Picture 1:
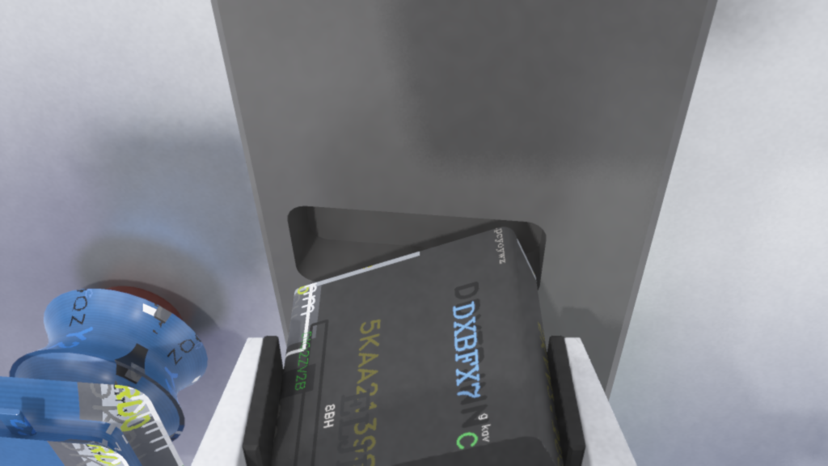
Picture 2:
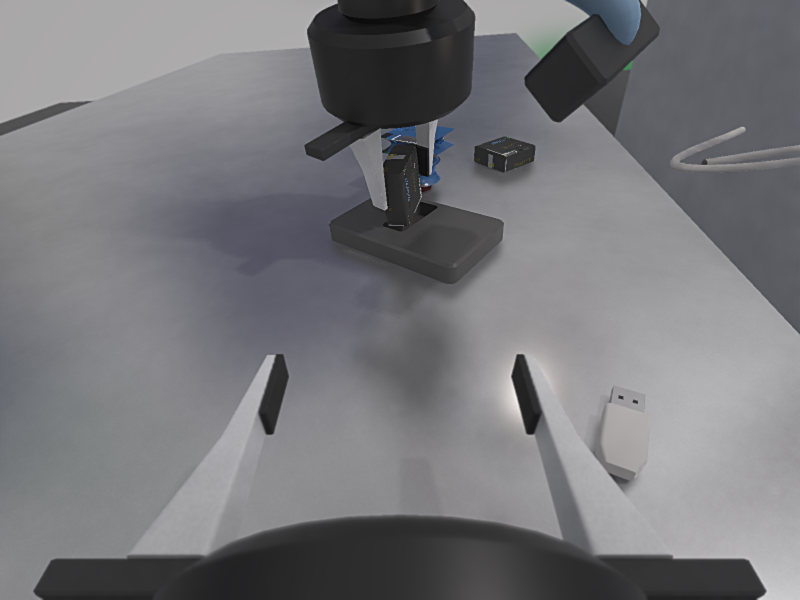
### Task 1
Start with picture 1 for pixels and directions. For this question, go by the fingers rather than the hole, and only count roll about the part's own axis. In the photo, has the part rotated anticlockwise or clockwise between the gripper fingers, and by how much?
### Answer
It has rotated 23° anticlockwise between the fingers.
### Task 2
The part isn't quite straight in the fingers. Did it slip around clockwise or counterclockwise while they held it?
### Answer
It slipped around counterclockwise, 23 degrees.
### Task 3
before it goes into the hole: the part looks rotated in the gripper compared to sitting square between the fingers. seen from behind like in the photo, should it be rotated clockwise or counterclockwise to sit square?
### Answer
clockwise
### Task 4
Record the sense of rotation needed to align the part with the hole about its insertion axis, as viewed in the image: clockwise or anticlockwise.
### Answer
clockwise
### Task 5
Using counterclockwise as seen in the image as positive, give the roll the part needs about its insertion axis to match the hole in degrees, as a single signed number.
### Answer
-22
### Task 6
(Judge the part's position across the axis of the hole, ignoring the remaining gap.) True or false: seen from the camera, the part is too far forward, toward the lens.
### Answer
False
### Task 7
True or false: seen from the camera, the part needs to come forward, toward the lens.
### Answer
True
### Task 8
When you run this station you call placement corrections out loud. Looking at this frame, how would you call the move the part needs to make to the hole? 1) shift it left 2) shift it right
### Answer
1
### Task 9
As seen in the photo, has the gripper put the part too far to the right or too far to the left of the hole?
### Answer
It has put it too far to the right.
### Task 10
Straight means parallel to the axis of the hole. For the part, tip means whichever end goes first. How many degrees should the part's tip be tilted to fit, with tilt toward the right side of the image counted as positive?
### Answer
7°
